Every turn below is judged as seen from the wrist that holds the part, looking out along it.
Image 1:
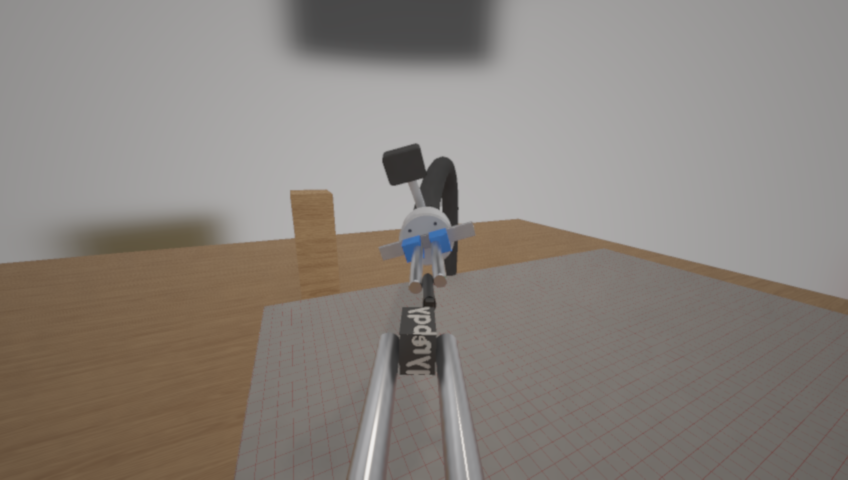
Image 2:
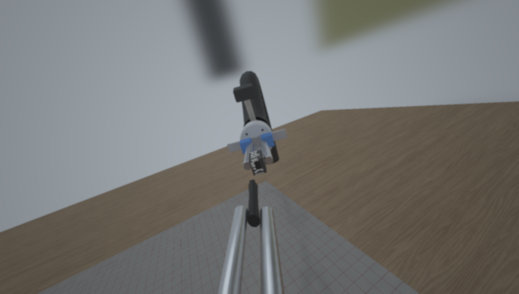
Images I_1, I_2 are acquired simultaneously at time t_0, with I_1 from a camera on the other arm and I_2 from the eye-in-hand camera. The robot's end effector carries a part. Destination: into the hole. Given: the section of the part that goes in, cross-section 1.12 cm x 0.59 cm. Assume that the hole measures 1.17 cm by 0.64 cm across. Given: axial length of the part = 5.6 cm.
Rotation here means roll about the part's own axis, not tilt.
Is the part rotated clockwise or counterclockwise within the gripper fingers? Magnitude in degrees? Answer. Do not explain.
18° counterclockwise
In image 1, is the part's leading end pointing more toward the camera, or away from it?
toward
